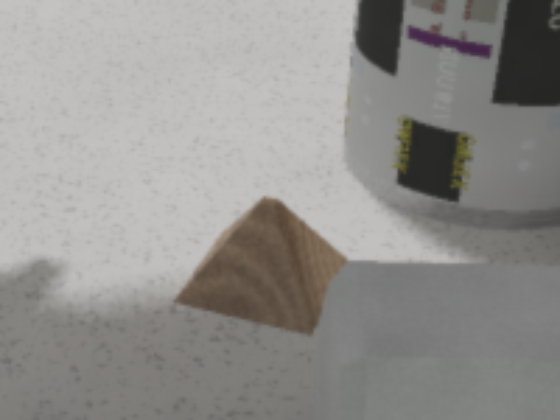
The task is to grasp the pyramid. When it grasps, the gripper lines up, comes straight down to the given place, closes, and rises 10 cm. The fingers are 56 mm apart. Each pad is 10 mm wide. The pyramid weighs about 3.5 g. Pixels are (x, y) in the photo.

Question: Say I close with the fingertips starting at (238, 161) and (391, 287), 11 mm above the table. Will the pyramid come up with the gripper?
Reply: No.
